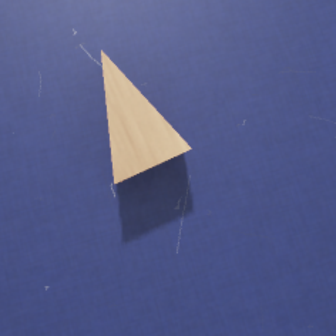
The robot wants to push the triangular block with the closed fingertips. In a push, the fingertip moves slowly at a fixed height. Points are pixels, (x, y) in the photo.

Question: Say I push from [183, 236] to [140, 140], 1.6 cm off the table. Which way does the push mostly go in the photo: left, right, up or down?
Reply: up

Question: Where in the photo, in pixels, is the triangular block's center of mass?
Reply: [134, 129]

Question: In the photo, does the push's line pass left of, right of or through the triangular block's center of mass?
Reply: Through it

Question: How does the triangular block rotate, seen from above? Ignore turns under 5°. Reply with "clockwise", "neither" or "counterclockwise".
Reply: neither
